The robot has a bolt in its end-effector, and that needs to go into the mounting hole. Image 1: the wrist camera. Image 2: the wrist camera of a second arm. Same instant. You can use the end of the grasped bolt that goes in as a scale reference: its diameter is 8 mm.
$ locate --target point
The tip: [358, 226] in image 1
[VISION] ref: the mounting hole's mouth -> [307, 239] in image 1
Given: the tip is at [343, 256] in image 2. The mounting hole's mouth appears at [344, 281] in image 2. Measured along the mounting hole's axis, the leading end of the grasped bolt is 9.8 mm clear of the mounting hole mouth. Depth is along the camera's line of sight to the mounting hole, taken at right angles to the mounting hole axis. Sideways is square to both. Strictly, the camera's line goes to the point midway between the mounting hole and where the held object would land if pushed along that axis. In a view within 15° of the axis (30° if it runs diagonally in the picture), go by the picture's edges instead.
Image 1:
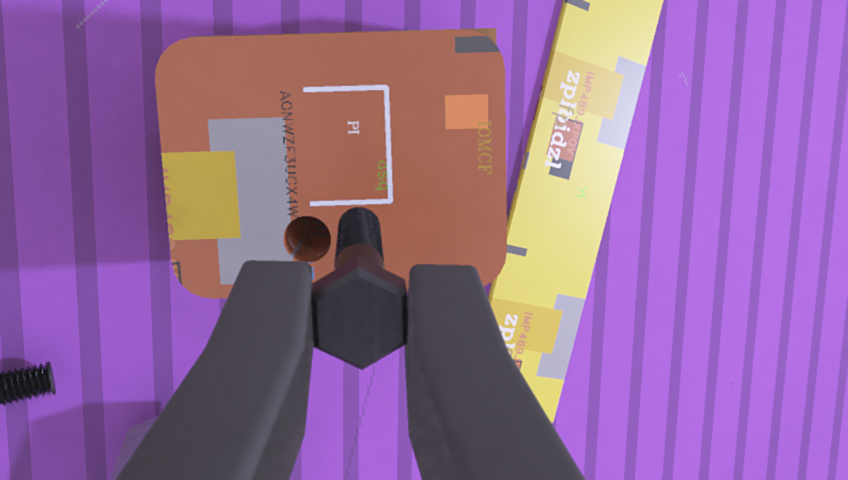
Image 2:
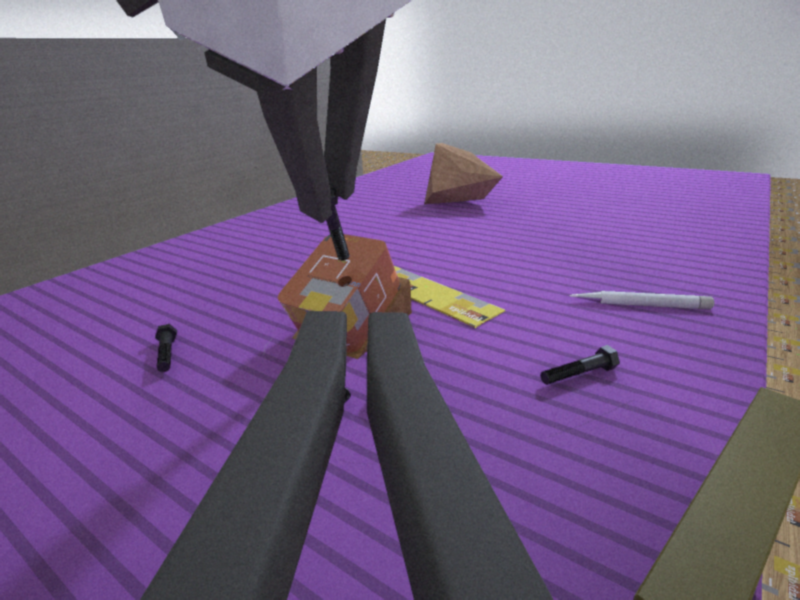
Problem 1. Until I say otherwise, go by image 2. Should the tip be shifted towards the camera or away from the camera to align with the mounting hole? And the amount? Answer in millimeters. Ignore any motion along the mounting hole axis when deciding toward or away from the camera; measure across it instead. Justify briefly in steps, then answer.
Image 2: tip at [343, 256], mounting hole at [344, 281]
Image 1: tip at [358, 226], mounting hole at [307, 239]
Let g be the gap along the axis, d the offset away from image 2's camera, and s the offset to the right in image 2
s ≈ 5.8 mm
In image 2 it looks 13.9 mm out along the axis: 0.76 g + 0.65 d - 0.01 s = 13.9
In image 1 it looks -7.0 mm out along the axis: 0.22 g - 0.97 d + 0.1 s = -7.0
Solving: g = 9.8 mm, d = 10.0 mm
=> 10.0 mm towards
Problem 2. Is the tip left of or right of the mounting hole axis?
Right
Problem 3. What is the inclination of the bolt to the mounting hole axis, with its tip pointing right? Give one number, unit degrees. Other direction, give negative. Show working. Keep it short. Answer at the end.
Tip at [343, 256]
30 mm back along its center line: [332, 218]
If it were straight, that would be at [326, 219]
The difference has a component of 5.4 px right
At about 1.74 px/mm, that's 5.4 / 1.74 = 3.1 mm
Its rear end leans asin(3.1 / 30) = 6° that way, so its tip points left
=> -6
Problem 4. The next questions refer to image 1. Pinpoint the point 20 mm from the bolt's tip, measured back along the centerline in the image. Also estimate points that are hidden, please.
[359, 259]
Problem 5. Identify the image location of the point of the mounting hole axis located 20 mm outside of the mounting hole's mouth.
[293, 260]
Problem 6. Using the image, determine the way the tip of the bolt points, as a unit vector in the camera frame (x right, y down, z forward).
[-0.08, -0.28, 0.96]
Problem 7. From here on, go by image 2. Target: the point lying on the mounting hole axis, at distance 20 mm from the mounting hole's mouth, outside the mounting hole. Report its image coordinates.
[333, 257]
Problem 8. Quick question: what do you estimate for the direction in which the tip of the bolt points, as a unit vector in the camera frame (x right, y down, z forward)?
[0.15, 0.68, 0.72]
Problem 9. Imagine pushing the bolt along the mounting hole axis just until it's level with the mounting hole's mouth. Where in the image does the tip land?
[348, 268]
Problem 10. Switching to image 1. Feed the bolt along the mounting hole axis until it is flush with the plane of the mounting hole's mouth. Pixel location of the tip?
[361, 218]
